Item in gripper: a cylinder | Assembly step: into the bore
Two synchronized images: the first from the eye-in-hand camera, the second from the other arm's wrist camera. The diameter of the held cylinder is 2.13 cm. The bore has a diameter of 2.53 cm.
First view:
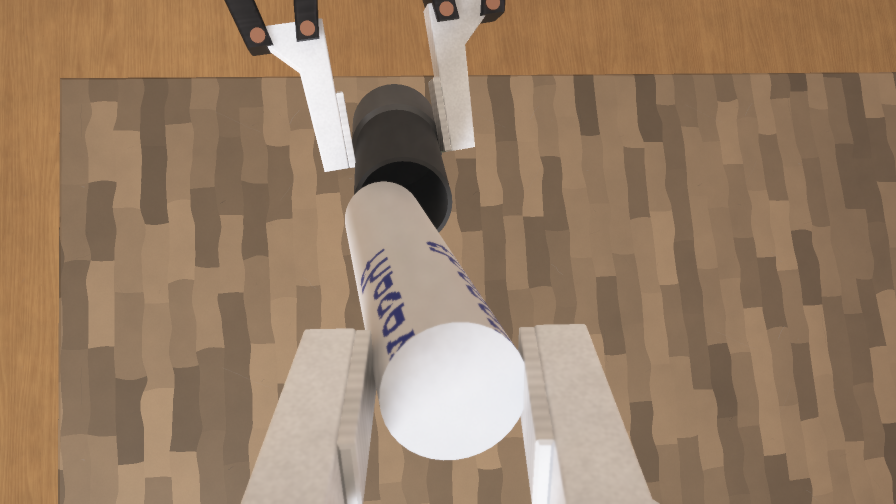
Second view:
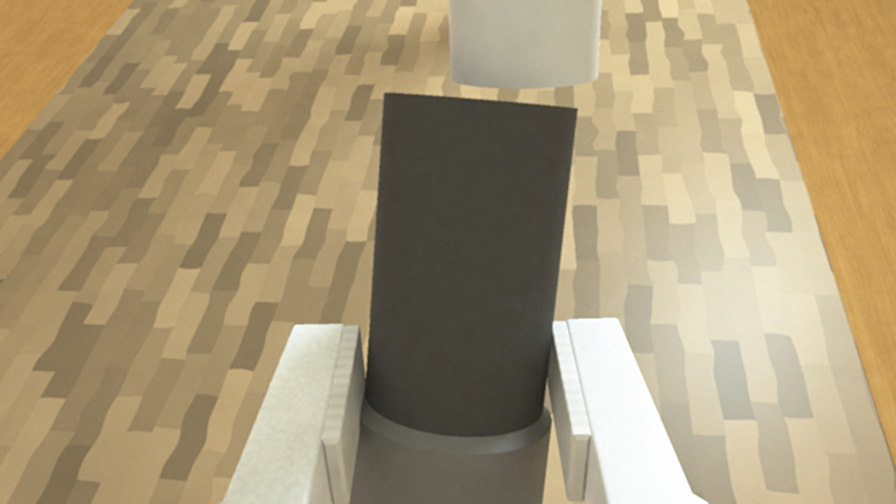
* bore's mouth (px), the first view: [403, 203]
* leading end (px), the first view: [383, 219]
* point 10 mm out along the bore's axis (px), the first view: [404, 218]
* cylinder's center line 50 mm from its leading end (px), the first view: [405, 273]
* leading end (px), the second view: [523, 77]
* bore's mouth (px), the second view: [480, 100]
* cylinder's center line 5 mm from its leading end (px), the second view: [523, 41]
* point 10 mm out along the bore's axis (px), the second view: [487, 28]
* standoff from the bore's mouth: 3.9 mm
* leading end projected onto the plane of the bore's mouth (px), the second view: [520, 104]
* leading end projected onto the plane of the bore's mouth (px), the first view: [383, 213]
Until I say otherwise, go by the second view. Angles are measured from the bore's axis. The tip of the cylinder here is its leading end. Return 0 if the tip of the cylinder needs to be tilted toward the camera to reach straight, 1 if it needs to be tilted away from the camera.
0
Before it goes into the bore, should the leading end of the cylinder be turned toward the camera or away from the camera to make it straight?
toward
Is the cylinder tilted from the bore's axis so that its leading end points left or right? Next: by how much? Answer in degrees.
right, 5 degrees
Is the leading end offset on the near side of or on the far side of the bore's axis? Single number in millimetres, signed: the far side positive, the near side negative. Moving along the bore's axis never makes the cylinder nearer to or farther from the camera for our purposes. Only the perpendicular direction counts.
2.5
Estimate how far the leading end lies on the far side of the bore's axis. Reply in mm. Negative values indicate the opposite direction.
2.5
